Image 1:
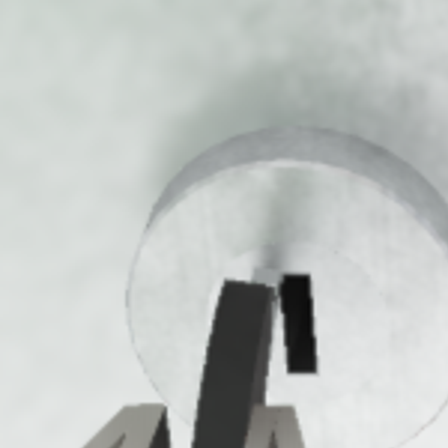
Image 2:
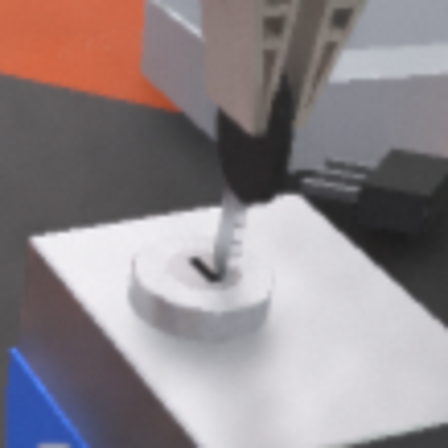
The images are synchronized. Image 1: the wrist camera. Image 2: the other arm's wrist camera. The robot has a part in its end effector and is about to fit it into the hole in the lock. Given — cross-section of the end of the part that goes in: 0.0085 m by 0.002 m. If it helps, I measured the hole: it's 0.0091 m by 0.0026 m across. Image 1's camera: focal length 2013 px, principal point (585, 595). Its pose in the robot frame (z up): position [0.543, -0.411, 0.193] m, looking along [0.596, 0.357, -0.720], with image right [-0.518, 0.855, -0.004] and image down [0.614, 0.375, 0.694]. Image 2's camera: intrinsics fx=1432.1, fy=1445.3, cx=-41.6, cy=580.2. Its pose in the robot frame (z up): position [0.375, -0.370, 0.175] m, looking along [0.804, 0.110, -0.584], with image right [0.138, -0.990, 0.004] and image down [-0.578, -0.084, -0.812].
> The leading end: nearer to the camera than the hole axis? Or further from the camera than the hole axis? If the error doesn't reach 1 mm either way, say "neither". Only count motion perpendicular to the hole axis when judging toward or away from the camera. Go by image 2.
Nearer
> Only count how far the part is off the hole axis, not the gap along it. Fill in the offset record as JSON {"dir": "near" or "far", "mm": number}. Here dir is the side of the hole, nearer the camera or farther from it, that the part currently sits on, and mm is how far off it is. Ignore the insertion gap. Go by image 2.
{"dir": "near", "mm": 1.7}
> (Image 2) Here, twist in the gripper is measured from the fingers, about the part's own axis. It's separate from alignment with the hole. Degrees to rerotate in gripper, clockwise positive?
-10°
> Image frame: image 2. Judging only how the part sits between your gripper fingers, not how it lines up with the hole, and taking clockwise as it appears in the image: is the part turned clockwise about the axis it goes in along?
Yes
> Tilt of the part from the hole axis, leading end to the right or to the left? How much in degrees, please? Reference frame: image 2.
Right, 1°
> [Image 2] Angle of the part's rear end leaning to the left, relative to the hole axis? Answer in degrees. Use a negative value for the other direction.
1
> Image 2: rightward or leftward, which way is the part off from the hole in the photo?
rightward
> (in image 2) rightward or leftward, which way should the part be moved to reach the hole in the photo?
leftward
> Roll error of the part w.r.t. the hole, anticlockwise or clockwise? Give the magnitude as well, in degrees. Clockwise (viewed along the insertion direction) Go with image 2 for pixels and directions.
Clockwise, 10°
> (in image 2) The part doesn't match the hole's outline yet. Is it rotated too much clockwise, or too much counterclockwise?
It's rotated too much clockwise.
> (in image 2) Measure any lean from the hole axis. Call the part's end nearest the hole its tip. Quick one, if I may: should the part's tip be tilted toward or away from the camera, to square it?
Toward
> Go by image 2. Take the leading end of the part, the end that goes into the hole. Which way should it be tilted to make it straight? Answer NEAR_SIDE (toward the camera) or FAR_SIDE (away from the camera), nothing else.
NEAR_SIDE
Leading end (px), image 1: (268, 284)
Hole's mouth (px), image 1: (298, 324)
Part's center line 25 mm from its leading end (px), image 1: (234, 439)
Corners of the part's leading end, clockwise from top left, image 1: (256, 267), (282, 271), (279, 301), (253, 297)
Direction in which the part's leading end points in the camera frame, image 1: [-0.04, -0.55, 0.83]
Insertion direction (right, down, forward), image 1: [0.00, -0.58, 0.82]
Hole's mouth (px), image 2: (203, 270)
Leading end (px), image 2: (223, 277)
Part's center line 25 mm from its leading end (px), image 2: (246, 158)
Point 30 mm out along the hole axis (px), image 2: (234, 122)
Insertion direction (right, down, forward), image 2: [-0.06, 0.72, 0.69]
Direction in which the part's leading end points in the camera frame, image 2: [-0.04, 0.69, 0.72]
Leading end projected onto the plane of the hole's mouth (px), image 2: (222, 278)
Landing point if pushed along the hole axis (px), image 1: (268, 283)
